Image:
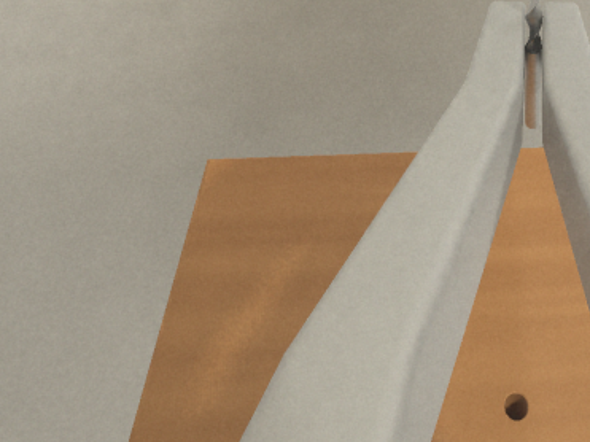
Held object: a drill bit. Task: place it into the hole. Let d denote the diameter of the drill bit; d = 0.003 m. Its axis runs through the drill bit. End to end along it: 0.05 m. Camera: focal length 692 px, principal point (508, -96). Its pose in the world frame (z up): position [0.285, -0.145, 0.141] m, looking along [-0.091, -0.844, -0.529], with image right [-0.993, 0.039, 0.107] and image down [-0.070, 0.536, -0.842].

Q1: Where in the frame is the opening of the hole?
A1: (516, 406)
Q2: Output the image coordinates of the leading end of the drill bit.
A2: (532, 123)
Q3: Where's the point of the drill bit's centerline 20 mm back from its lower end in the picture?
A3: (533, 55)
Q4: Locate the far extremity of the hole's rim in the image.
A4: (518, 393)
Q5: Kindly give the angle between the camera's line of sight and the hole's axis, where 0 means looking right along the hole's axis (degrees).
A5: 23 deg
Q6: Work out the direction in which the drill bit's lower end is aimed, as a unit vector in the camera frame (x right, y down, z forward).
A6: [0.01, 0.79, 0.61]
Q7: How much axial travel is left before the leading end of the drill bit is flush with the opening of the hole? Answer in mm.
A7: 17.4 mm
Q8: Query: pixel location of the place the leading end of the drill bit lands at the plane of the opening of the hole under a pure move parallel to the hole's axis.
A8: (522, 179)
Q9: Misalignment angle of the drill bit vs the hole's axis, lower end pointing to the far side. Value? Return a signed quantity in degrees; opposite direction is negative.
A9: 7
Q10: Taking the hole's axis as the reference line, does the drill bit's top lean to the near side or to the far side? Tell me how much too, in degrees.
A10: Near side, 7 deg
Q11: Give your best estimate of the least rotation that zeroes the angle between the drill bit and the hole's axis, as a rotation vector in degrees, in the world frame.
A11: [5, -7, 0]
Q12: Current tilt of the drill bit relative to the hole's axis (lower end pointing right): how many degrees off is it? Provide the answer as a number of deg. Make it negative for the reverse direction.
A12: 6
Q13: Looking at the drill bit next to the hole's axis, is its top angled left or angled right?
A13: Left
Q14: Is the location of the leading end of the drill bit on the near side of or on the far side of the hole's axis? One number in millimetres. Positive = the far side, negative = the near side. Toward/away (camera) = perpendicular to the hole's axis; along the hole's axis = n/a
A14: 40.5
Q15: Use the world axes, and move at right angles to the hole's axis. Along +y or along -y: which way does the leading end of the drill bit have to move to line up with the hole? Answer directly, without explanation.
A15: +y
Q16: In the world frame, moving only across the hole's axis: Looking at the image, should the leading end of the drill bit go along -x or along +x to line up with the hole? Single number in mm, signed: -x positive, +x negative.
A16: -3.2
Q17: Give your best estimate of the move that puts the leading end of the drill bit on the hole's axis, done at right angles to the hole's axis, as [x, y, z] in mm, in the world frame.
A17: [3.2, 41.0, 0.0]
